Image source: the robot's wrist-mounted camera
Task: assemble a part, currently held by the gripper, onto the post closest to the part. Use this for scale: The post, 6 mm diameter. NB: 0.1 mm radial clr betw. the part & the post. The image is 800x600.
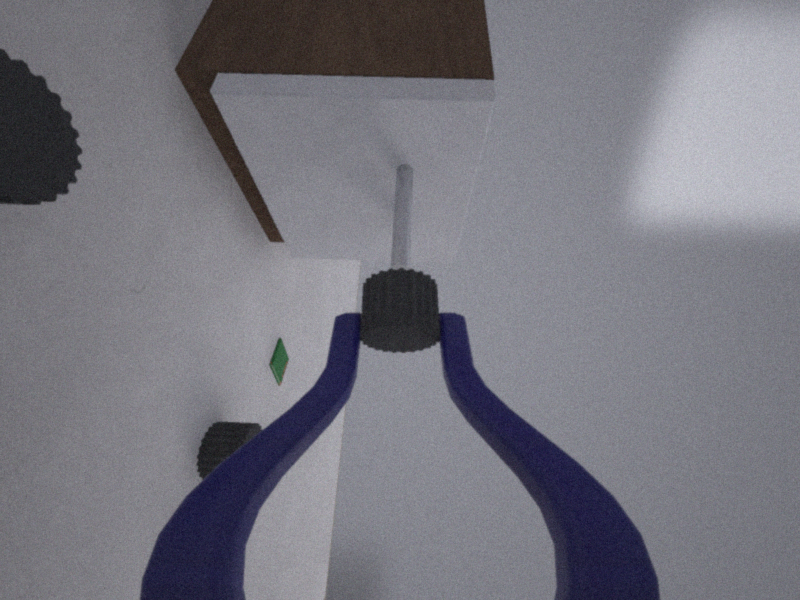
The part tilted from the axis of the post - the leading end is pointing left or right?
Left
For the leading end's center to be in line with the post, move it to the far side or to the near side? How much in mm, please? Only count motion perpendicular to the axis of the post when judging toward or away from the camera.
Far side, 5 mm
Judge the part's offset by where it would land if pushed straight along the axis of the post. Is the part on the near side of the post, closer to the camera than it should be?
Yes
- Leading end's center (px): (400, 287)
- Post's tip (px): (400, 269)
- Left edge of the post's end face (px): (390, 269)
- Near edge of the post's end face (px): (400, 264)
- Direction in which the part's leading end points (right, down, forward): [0.00, -0.89, 0.46]
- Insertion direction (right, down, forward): [0.04, -0.89, 0.45]
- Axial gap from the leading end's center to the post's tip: 9 mm
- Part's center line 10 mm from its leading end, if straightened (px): (398, 320)
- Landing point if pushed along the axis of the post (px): (401, 261)
